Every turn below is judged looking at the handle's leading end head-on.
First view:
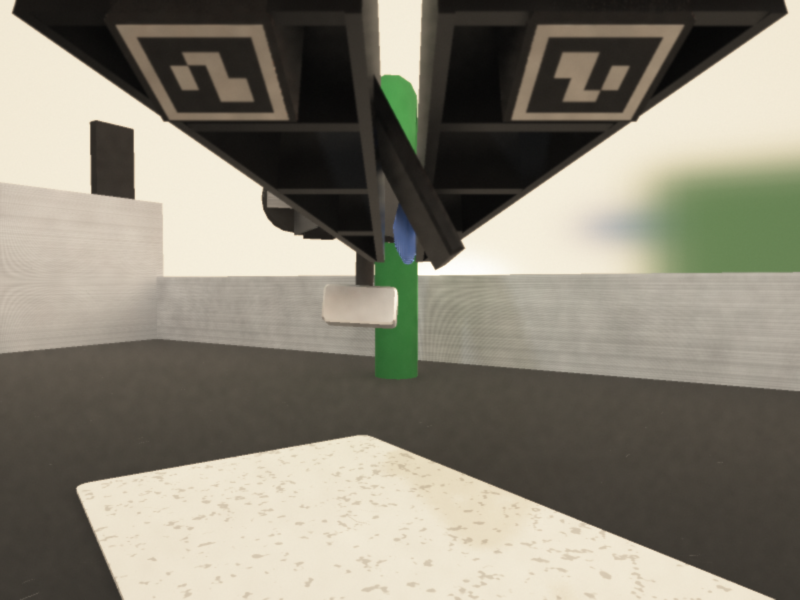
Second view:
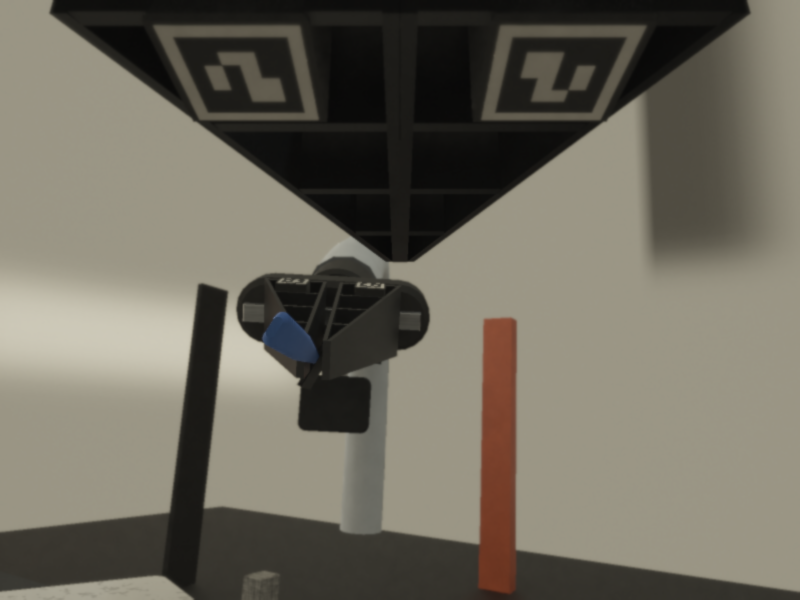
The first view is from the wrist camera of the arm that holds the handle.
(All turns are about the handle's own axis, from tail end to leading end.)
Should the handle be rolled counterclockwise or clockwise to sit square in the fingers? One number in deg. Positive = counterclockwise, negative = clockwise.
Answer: 28
